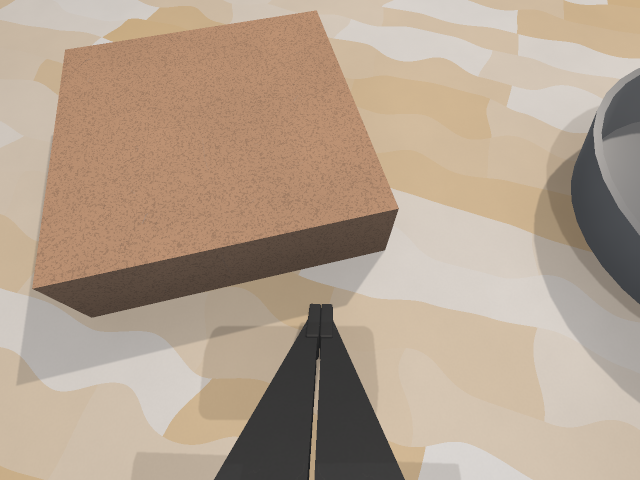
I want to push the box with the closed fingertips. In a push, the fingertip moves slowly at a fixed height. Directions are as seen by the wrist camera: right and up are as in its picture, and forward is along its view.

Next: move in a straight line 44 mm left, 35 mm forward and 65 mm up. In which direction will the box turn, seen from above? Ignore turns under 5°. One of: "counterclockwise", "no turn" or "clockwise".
no turn
